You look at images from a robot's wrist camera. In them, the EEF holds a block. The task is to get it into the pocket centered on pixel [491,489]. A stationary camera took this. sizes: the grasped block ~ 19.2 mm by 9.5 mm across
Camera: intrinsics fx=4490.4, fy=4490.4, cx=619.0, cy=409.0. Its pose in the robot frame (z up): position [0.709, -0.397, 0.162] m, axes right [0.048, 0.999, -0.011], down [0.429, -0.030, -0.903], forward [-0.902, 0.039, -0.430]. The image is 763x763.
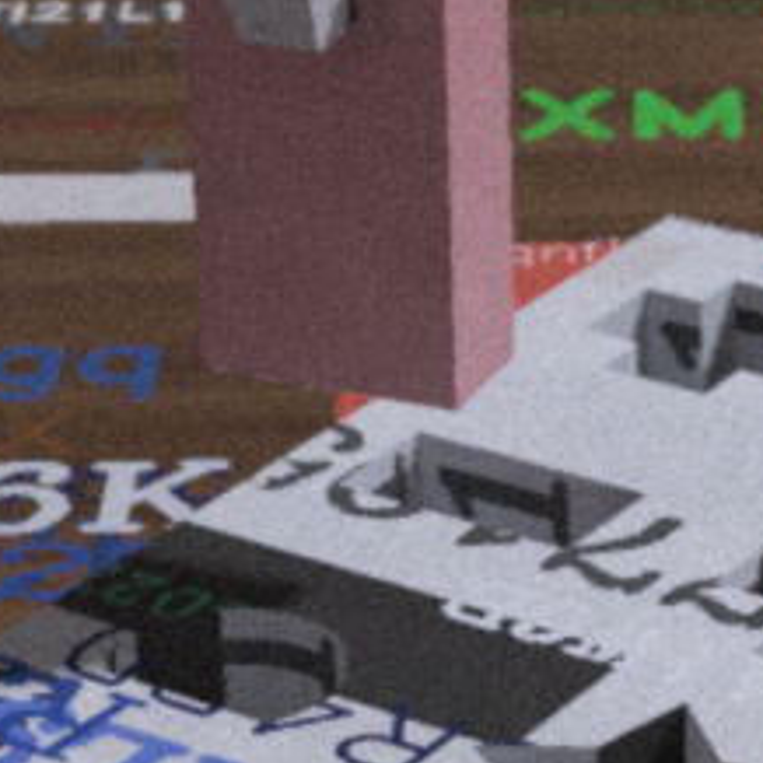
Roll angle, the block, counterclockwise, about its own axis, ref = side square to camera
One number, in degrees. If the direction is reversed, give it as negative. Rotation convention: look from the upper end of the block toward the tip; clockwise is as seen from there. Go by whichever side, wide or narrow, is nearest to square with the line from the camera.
-27
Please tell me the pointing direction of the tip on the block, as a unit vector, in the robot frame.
[0.00, 0.00, -1.00]
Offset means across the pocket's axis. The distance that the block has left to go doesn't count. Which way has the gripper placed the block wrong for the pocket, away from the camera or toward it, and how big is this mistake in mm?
Toward the camera, 11.0 mm.
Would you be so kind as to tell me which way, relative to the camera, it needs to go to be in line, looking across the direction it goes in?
Away from the camera
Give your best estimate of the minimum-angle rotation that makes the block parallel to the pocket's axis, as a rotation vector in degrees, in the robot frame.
[0, 0, 0]
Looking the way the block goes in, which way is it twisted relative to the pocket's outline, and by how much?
Counterclockwise, 10°
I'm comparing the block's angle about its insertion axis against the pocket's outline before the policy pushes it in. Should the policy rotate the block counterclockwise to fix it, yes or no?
No.
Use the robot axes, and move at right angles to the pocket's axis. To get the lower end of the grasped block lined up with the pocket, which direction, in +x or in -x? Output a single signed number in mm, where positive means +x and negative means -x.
-11.0
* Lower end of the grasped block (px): (359, 363)
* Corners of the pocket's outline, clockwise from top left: (336, 484), (419, 430), (647, 494), (567, 550)
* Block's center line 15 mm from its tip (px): (351, 160)
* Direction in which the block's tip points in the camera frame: [0.01, 0.90, 0.43]
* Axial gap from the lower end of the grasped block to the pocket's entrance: 15.5 mm
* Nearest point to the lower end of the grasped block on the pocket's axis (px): (486, 294)
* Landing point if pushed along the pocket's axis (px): (367, 563)
